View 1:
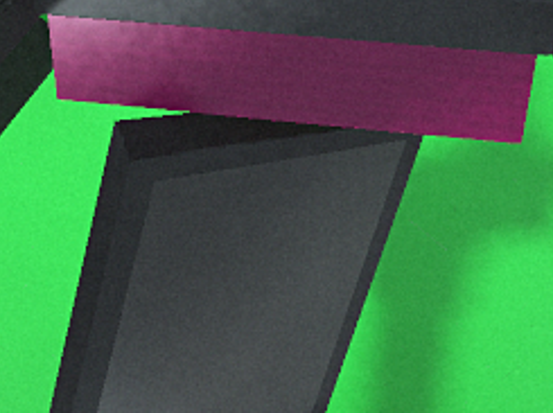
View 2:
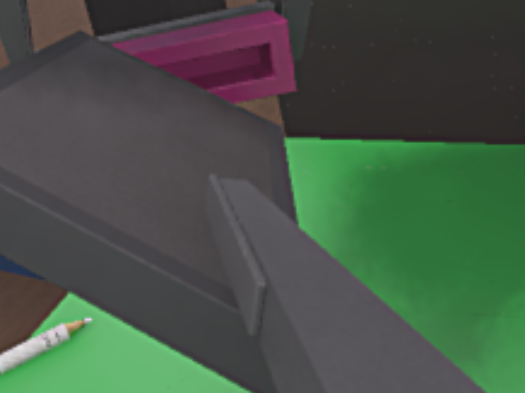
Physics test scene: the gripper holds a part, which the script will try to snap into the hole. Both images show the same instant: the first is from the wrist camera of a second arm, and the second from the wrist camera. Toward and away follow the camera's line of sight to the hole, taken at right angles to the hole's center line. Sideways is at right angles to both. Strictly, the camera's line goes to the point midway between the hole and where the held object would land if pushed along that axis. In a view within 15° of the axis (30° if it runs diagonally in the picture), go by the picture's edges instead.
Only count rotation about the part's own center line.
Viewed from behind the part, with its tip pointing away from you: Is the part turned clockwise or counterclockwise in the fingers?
clockwise

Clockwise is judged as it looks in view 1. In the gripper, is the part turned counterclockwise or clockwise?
counterclockwise

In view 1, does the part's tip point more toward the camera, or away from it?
toward

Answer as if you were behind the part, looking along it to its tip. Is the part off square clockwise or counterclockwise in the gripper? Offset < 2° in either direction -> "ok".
clockwise

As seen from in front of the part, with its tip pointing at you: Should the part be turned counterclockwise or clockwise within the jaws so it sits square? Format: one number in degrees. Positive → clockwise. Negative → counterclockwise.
21
